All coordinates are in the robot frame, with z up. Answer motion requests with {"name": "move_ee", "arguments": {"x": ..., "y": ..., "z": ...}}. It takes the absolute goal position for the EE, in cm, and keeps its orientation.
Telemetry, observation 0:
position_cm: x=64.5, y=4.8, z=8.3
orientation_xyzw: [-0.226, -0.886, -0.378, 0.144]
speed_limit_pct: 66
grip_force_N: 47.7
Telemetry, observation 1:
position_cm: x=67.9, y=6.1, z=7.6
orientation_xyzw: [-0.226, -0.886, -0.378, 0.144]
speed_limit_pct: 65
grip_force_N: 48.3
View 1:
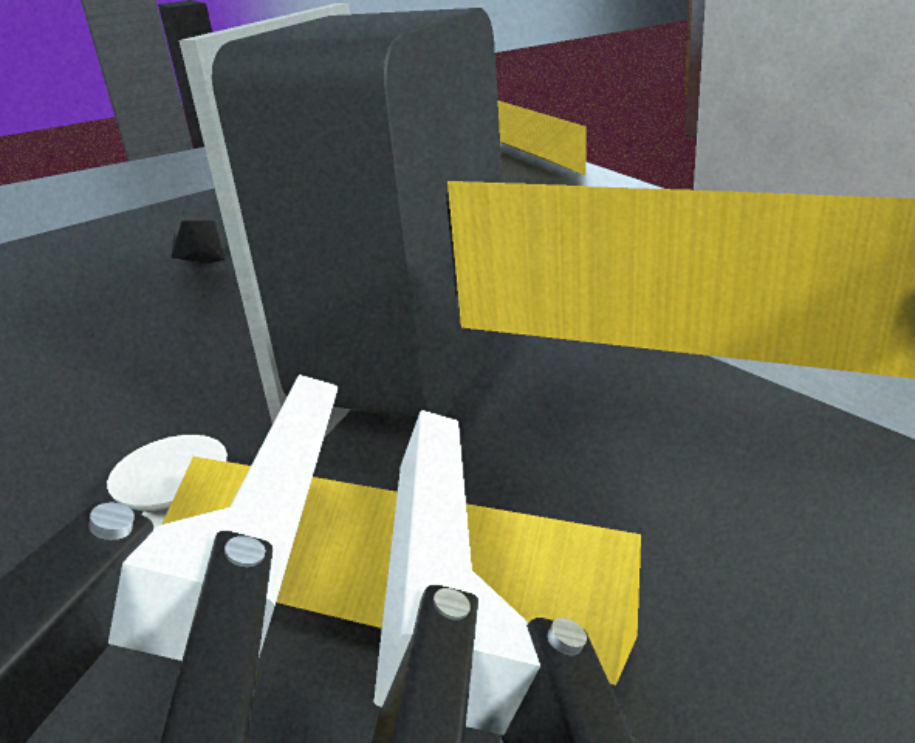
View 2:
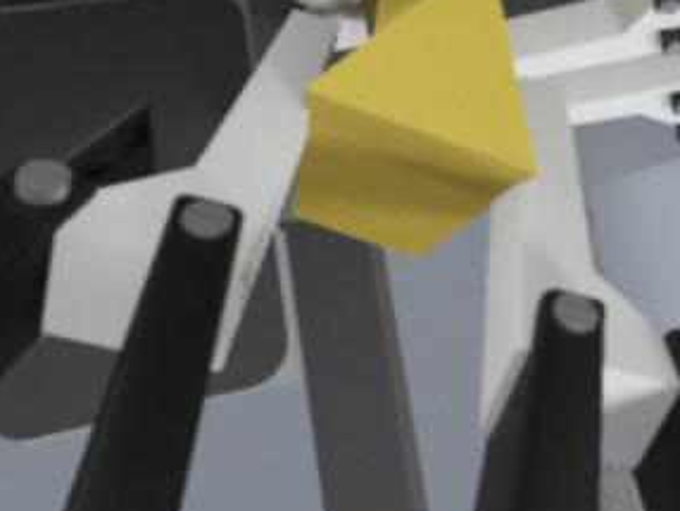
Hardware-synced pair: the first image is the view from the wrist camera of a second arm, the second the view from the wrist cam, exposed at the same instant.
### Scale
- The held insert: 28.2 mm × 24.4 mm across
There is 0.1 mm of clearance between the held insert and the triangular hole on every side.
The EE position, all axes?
x=67.9, y=6.1, z=7.6

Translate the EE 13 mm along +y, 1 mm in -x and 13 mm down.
{"name": "move_ee", "arguments": {"x": 67.8, "y": 7.4, "z": 6.3}}
